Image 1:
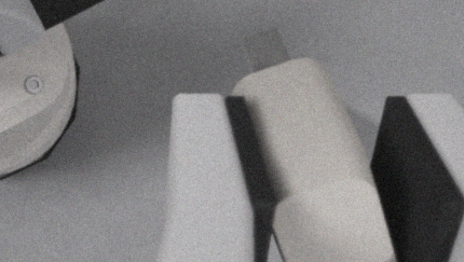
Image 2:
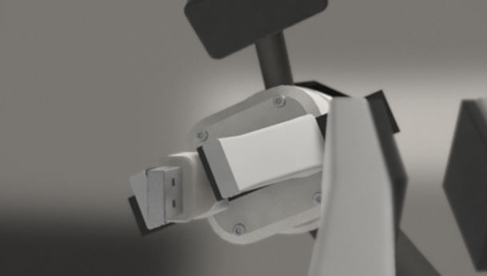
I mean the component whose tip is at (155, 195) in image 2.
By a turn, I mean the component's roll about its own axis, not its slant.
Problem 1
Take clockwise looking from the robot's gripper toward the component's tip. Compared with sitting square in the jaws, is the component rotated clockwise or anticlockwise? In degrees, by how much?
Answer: Anticlockwise, 22.2 degrees
